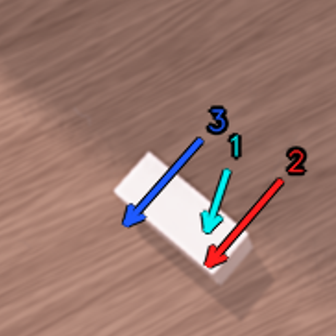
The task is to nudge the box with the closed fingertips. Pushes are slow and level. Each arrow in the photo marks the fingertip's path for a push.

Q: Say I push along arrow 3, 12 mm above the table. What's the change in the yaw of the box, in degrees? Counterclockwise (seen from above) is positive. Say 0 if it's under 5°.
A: 58
